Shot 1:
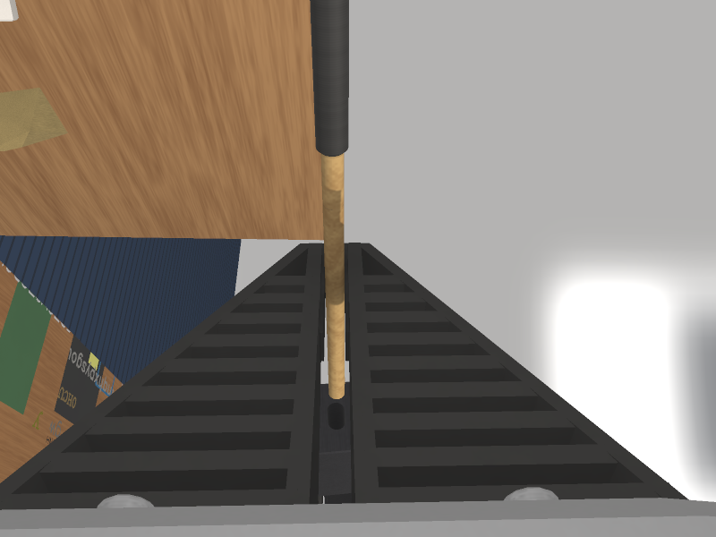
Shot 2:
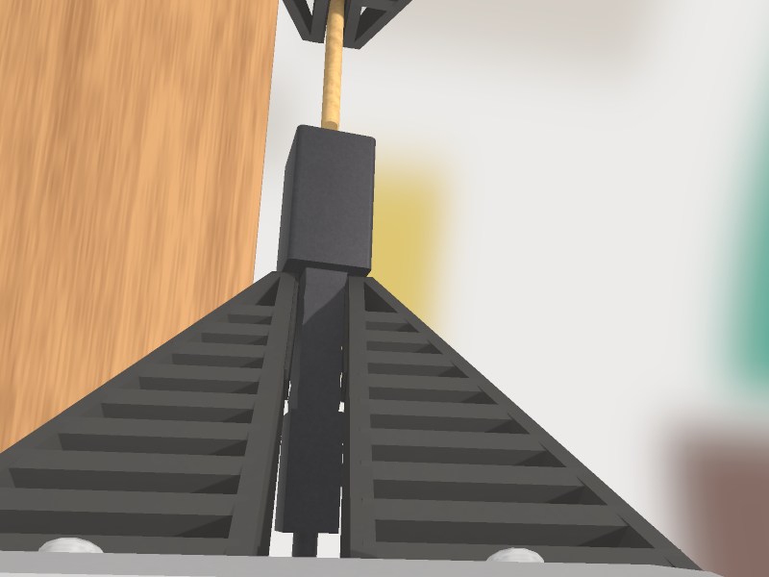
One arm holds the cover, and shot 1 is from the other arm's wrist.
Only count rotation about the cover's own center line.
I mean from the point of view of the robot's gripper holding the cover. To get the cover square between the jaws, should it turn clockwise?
No
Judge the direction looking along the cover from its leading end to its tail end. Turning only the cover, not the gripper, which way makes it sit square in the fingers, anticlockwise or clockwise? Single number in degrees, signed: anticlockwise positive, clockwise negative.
-11
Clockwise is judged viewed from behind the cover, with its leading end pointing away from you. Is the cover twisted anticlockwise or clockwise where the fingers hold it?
Clockwise
